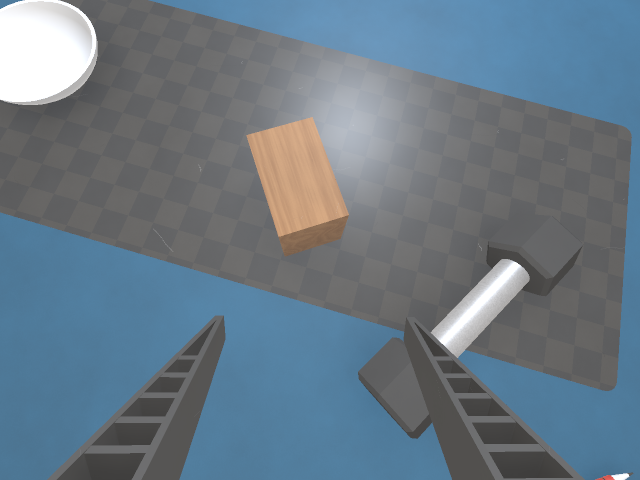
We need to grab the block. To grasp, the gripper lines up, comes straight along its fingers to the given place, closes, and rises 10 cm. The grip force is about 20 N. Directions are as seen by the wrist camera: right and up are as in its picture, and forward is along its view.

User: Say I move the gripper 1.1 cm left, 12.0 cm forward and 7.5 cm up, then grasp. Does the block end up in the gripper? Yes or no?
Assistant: Yes
